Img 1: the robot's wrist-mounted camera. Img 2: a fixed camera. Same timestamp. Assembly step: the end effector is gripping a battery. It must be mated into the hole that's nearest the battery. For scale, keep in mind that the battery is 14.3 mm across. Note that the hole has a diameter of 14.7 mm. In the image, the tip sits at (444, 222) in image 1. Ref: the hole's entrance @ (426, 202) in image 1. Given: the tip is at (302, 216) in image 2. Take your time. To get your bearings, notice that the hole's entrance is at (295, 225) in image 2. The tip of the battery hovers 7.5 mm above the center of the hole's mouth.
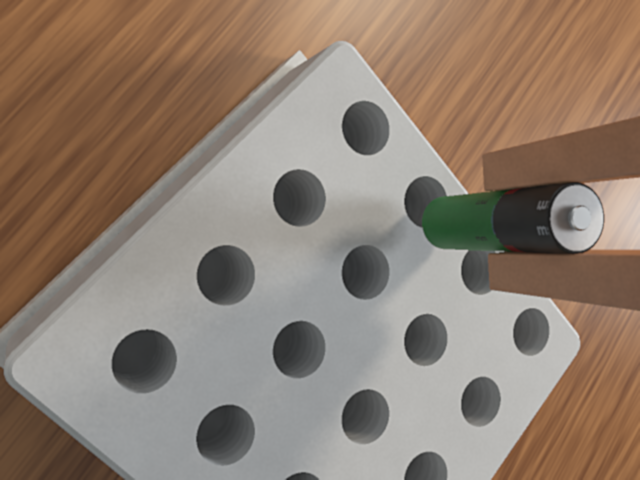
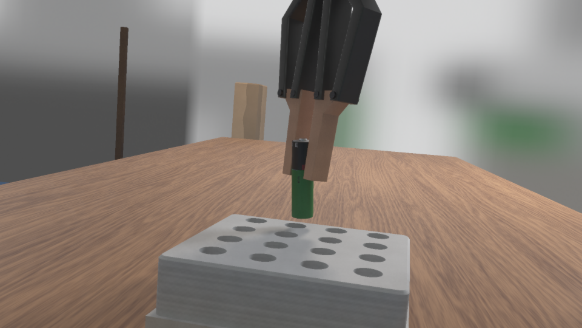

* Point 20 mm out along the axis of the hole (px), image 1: (471, 197)
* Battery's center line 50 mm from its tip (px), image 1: (577, 218)
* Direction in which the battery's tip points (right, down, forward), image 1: [-0.34, -0.01, 0.94]
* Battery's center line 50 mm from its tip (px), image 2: (302, 140)
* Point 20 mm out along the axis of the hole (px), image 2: (297, 195)
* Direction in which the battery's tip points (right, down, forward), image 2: [0.00, 0.99, 0.17]
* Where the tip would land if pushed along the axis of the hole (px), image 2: (301, 227)
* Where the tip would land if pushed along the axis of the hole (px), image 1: (428, 223)
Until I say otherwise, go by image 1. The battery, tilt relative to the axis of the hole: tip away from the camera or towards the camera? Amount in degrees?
Away, 5°
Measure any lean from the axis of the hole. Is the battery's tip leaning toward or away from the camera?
It's leaning away from the camera.
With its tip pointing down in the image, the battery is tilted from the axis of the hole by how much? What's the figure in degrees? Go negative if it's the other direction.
0
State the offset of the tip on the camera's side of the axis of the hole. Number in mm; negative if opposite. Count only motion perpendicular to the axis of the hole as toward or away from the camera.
-0.3
